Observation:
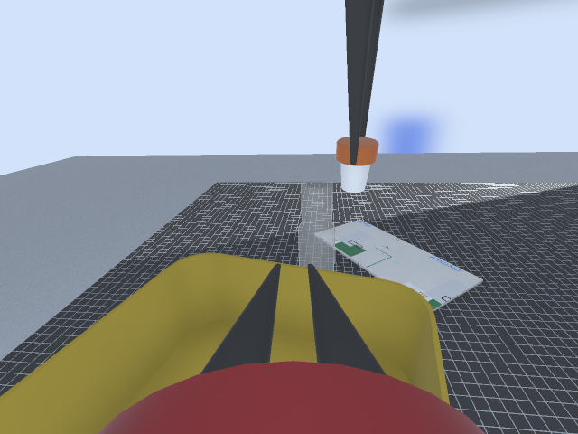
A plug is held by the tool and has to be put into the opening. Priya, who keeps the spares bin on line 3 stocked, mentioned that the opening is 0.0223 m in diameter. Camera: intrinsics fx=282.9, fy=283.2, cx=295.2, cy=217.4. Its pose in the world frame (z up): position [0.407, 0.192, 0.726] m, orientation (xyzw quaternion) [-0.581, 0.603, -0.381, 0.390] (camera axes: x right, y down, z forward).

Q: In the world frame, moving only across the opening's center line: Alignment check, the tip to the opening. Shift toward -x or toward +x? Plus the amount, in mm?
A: Hard to tell from this view: somewhere between 23.0 mm +x and 35.0 mm +x. A closer look or another angle would help.
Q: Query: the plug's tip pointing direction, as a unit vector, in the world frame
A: [0.11, 0.01, -0.99]
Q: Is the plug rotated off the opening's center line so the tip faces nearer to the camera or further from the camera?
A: Further
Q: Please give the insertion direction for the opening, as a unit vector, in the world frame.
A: [0.00, 0.00, -1.00]
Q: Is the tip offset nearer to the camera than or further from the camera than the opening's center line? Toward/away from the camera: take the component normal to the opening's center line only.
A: Nearer
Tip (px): (353, 187)
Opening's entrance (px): (316, 183)
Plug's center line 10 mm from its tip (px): (354, 176)
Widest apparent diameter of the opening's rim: 25 px
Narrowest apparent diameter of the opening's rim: 7 px
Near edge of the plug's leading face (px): (353, 192)
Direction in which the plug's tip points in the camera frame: [0.01, 0.86, 0.50]
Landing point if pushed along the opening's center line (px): (352, 191)
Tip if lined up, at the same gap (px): (316, 180)
